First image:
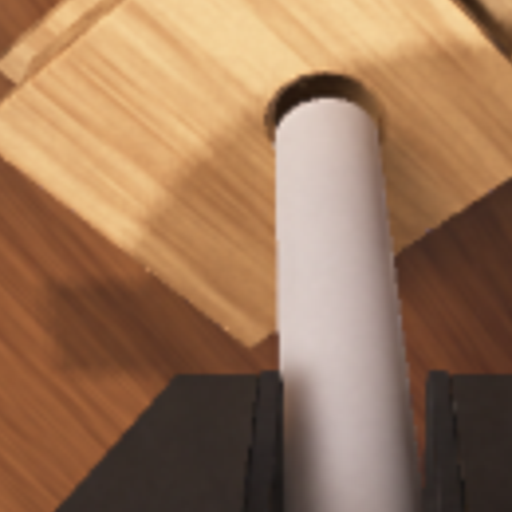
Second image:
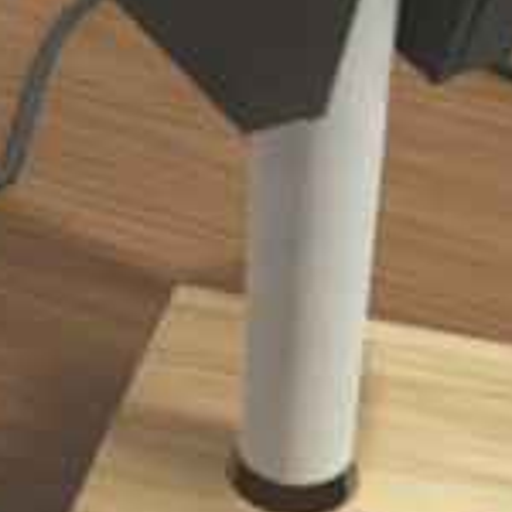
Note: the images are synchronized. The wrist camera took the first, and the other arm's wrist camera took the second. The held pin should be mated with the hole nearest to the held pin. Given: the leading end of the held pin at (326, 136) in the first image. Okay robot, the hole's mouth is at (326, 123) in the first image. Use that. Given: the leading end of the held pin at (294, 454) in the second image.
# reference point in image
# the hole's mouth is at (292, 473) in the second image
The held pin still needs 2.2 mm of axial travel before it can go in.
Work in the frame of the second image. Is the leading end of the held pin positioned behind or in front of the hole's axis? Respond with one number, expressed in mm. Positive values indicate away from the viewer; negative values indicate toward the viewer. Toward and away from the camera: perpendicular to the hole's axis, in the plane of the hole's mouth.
0.0
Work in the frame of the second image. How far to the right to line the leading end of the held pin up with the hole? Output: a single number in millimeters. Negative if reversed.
0.0
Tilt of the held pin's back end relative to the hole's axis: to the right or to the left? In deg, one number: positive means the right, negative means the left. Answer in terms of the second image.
-2
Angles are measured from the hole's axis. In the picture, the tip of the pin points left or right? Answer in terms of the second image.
right
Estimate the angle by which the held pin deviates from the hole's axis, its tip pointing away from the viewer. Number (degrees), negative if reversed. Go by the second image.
3
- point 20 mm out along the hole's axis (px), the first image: (322, 255)
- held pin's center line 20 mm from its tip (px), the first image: (336, 270)
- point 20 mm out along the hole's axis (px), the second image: (315, 288)
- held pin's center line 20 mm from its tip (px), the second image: (308, 271)
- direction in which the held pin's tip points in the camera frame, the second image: [-0.01, 0.81, 0.59]
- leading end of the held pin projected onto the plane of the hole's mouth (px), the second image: (292, 473)
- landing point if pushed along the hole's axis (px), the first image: (326, 123)
